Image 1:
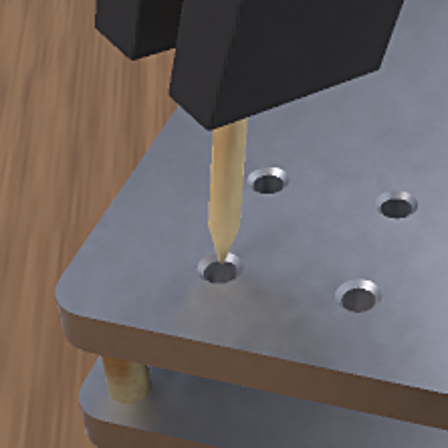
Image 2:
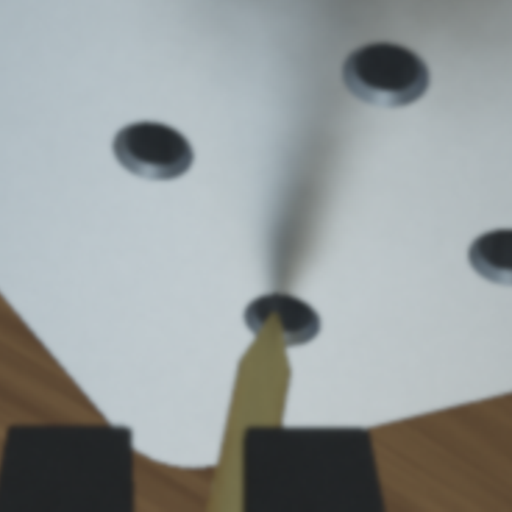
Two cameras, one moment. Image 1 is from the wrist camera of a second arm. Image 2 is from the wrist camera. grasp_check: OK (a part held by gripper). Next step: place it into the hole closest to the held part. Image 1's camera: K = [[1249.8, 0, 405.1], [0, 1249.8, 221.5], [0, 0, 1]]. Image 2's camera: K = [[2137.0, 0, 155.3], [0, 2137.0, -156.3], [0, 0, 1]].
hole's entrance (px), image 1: (220, 268)
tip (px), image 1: (221, 262)
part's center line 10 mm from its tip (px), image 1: (226, 186)
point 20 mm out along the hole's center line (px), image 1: (205, 120)
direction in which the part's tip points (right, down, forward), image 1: [-0.13, 0.81, 0.57]
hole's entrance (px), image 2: (282, 320)
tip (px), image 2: (274, 315)
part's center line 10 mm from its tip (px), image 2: (253, 425)
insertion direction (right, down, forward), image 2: [0.17, -0.58, 0.79]
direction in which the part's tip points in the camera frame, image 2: [0.17, -0.45, 0.87]
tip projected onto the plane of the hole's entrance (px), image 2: (275, 313)
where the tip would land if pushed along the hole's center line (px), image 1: (221, 263)
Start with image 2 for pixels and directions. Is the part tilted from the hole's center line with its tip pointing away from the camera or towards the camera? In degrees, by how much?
9 deg away
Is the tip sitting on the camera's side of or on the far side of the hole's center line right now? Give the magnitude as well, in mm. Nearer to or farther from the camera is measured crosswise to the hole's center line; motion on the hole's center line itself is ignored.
0.5 mm to the camera's side
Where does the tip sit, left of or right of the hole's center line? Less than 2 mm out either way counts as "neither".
neither
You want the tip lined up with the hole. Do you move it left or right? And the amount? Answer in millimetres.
0.5 mm right
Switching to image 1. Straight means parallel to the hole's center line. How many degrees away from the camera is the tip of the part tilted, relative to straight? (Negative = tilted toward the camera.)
-5°
